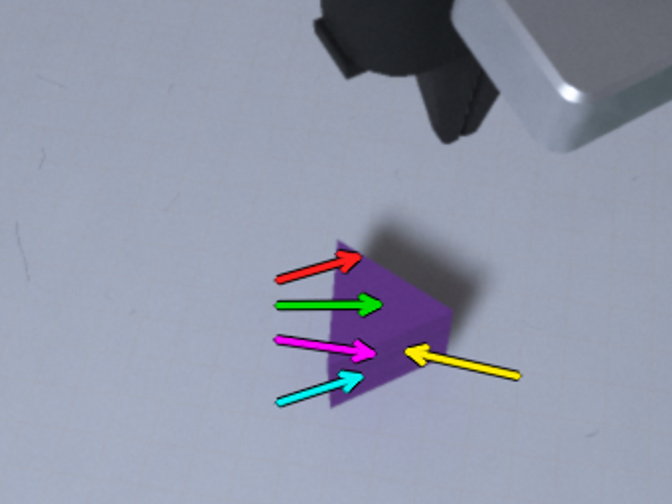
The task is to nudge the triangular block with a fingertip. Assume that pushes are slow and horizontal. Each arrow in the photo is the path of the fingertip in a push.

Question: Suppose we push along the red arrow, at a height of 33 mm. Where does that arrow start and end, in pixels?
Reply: From (278, 280) to (356, 257)

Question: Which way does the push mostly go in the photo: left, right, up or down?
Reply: right

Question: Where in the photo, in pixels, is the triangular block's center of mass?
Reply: (372, 327)

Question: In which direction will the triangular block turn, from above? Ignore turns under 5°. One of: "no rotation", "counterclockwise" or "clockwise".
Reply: clockwise
